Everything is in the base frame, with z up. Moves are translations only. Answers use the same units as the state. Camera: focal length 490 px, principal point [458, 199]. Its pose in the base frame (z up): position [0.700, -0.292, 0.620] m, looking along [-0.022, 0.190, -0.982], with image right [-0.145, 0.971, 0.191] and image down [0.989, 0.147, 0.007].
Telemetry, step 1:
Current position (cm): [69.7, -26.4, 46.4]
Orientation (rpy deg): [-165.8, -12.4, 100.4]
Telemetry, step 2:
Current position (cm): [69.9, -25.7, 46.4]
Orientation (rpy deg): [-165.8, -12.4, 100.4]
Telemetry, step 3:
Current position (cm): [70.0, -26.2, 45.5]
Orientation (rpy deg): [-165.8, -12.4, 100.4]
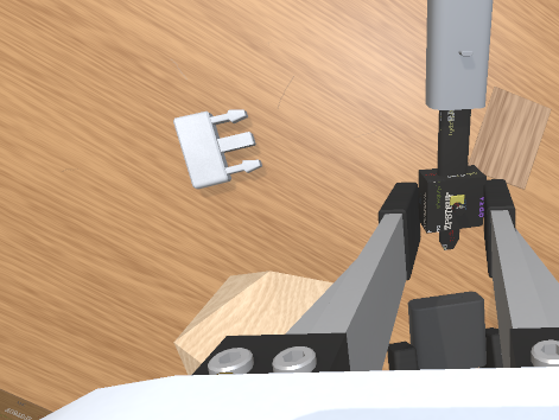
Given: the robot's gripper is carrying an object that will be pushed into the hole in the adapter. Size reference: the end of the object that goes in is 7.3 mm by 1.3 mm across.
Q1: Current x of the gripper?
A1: 70.0 cm
